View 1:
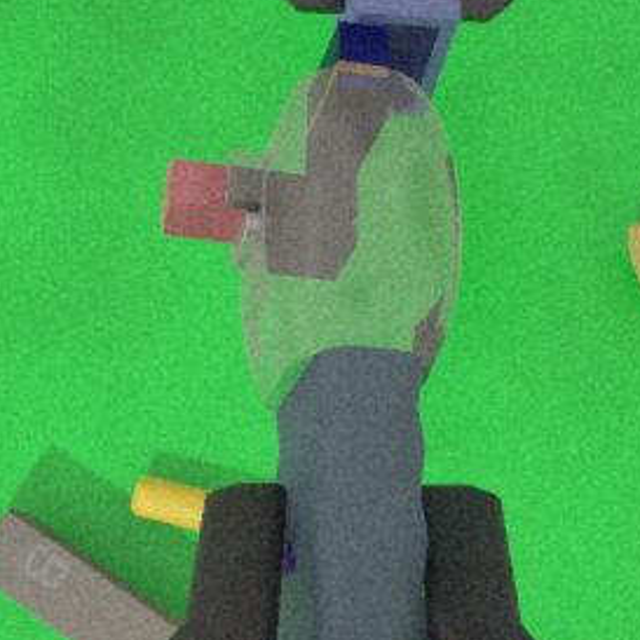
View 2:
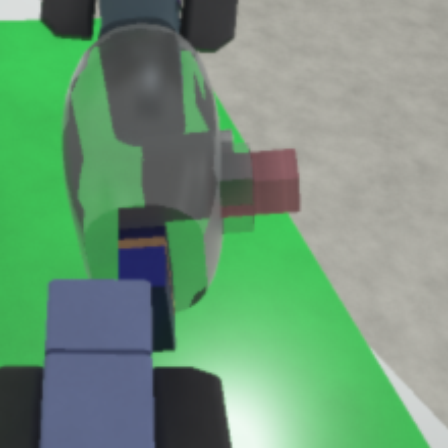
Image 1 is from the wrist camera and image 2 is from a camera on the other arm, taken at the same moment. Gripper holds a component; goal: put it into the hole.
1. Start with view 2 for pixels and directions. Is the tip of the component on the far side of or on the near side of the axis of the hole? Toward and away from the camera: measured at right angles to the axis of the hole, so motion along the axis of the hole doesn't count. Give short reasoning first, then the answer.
View 2: leading end at (148, 321), hole at (99, 327)
View 1: leading end at (345, 59), hole at (393, 68)
Let g be the gap along the axis, d the offset away from view 2's camera, and s the offset to the right in view 2
s ≈ 5.4 mm
In view 2 it looks 0.8 mm out along the axis: 0.84 g - 0.55 d + 0.01 s = 0.8
In view 1 it looks -1.1 mm out along the axis: 0.83 g + 0.55 d - 0.11 s = -1.1
Solving: g = 0.1 mm, d = -1.1 mm
=> near side

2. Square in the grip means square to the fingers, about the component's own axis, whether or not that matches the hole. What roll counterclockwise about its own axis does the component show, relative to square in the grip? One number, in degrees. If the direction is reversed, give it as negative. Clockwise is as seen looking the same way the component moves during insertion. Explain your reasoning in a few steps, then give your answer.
Across its leading end, its midline runs from (126, 322) to (170, 319)
Square in the fingers, that would run from (126, 319) to (170, 323)
So it's rolled about 15° clockwise
=> -15

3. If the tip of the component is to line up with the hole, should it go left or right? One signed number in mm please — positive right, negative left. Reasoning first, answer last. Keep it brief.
Leading end at (148, 321), hole at (99, 327)
Gap along the axis ≈ 0.1 mm
Pushed straight in, it lands at (148, 322)
Its miss has a component of 48.6 px right
Scale that way ≈ 9.05 px/mm
Offset = 48.6 / 9.05 = 5.4 mm
=> -5.4

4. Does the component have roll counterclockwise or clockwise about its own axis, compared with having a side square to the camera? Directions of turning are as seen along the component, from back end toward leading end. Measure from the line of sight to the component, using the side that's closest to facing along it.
clockwise

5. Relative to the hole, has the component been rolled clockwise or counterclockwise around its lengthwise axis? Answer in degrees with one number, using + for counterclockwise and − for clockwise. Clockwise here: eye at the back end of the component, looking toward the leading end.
-7

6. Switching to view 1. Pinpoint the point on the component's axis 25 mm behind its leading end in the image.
(345, 274)

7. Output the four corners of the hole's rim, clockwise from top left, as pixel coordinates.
(372, 22), (440, 27), (412, 109), (351, 105)

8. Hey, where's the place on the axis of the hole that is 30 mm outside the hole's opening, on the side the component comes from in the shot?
(397, 327)

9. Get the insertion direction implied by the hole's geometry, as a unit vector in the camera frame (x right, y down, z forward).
[0.02, -0.93, 0.37]

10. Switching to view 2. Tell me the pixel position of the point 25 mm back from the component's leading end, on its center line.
(144, 153)

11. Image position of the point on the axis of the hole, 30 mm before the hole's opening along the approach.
(102, 131)

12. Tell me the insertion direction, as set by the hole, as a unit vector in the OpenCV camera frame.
[-0.03, 0.78, -0.62]

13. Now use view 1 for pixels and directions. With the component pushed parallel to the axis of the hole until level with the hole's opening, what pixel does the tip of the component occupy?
(345, 58)
